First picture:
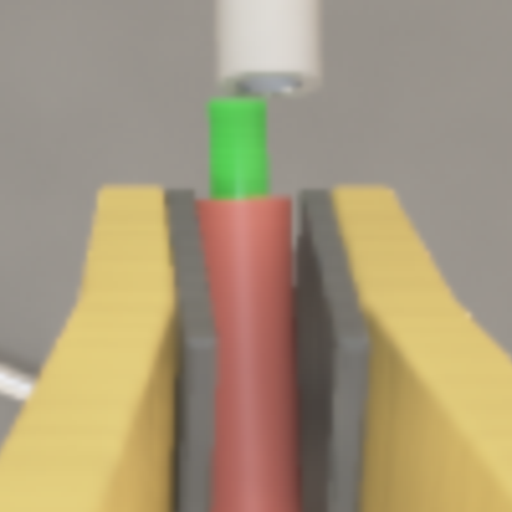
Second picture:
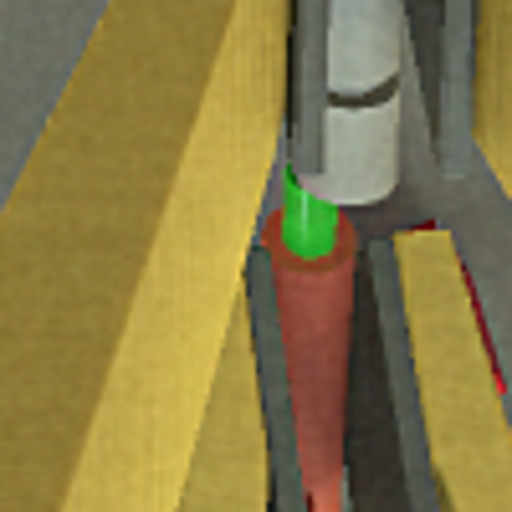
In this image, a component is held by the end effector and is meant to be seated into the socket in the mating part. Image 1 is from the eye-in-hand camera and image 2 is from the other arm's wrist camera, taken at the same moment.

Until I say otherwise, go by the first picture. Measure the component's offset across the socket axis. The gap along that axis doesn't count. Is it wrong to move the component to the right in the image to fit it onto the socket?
No

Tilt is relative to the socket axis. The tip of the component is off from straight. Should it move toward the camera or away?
away

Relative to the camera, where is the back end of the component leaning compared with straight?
Away from the camera

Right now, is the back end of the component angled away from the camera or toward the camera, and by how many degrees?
Away from the camera, 13.6 degrees

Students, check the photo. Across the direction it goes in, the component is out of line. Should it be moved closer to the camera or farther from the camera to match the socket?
Closer
